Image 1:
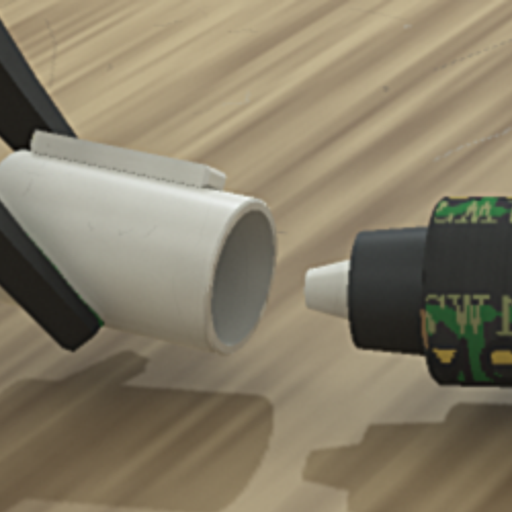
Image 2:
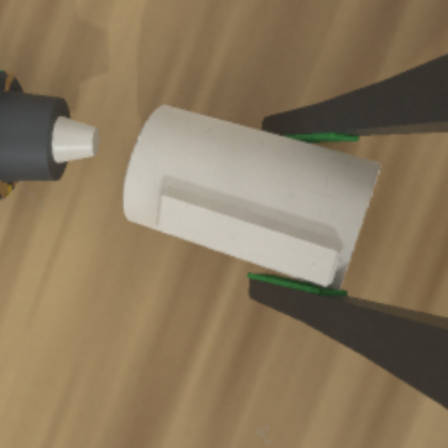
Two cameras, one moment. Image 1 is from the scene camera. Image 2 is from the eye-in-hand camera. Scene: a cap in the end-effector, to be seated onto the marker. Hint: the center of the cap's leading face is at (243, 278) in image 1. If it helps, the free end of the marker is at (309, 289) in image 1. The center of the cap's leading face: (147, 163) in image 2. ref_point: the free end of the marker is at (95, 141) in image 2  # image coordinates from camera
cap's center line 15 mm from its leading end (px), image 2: (248, 194)
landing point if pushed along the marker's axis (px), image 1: (314, 279)
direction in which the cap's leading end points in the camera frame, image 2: [-0.87, -0.29, 0.40]
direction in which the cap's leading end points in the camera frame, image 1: [0.88, 0.24, -0.42]
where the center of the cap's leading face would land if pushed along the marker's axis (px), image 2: (94, 159)
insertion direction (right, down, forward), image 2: [-0.95, -0.08, 0.31]
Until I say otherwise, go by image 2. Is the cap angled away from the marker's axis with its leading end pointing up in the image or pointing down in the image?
up
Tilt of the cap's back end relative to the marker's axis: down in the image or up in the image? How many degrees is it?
12° down
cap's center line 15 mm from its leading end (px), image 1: (124, 251)
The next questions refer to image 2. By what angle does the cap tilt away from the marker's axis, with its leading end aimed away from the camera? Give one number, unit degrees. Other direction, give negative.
7
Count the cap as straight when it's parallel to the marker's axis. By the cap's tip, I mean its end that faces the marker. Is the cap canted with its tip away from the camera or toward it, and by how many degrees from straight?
Tip away from the camera, 7°
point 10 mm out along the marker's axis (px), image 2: (162, 146)
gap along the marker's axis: 8.0 mm
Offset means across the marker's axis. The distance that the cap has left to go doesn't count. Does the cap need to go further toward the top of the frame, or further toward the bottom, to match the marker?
Further toward the top
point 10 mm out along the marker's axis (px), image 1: (219, 288)
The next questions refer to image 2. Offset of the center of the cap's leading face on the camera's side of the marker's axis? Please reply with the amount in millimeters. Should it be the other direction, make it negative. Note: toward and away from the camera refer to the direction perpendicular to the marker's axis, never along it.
0.3
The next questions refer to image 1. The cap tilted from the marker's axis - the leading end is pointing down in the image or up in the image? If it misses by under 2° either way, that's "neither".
down
